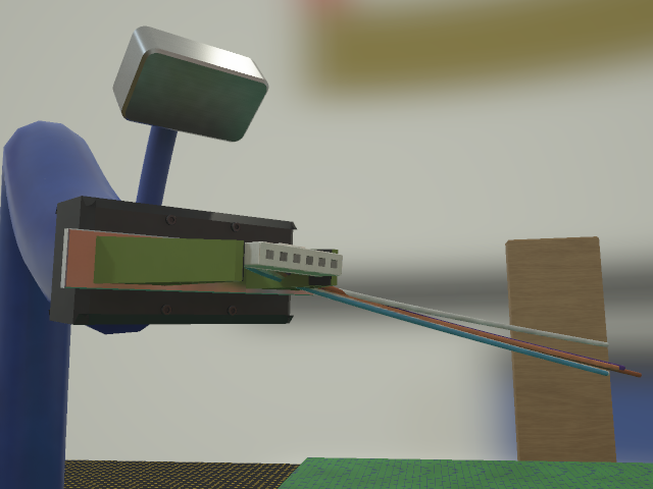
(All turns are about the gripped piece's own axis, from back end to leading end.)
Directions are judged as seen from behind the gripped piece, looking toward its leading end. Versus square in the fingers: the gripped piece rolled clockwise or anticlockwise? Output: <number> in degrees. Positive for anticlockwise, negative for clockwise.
3
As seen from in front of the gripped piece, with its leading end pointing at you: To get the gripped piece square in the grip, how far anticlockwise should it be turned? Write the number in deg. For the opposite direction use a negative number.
3
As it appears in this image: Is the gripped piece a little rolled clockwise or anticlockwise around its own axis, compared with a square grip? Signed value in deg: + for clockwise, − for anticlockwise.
3
